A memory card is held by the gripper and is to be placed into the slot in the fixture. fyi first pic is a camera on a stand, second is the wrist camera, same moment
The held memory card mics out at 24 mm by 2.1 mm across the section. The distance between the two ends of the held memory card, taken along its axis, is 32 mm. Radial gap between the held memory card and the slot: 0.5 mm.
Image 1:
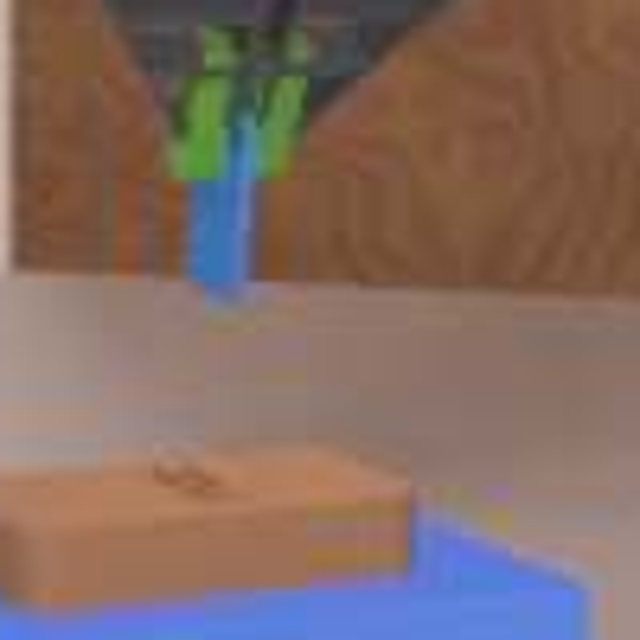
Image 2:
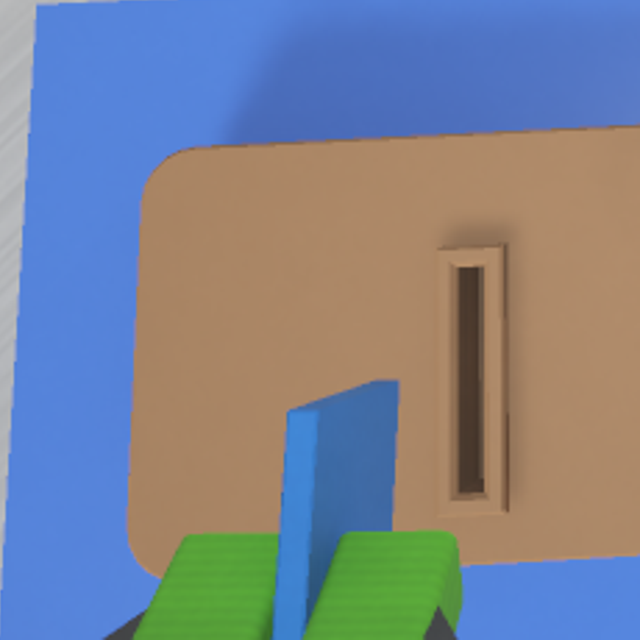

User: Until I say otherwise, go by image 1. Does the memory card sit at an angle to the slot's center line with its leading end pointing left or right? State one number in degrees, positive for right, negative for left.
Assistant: -4
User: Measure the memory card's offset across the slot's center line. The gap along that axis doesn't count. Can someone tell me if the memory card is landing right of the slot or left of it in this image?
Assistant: It's landing right of it.
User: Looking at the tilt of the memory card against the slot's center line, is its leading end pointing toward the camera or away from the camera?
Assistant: toward
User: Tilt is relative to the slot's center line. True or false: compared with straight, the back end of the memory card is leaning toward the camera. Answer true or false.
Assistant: false
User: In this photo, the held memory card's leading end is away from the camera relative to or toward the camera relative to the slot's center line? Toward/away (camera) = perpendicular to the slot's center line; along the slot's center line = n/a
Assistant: toward
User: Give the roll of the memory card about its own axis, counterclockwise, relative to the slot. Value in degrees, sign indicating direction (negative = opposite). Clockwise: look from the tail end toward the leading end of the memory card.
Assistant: -3
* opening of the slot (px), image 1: (199, 475)
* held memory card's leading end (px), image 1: (214, 294)
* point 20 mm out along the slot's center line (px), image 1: (198, 363)
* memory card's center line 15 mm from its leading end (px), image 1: (220, 209)
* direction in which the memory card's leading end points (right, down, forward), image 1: [-0.07, 1.00, -0.01]
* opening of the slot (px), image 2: (469, 378)
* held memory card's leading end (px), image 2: (381, 519)
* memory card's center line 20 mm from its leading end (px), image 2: (330, 562)
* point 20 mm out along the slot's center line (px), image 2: (426, 394)
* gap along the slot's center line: 33.5 mm
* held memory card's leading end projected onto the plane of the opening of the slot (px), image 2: (463, 467)
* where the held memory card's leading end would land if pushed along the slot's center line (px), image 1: (215, 484)
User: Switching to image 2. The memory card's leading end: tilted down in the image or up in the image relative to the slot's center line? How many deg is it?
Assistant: 1° down
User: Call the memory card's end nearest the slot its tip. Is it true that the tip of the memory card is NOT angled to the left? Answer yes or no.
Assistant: no
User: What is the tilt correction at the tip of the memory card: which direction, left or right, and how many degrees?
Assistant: Right, 5°
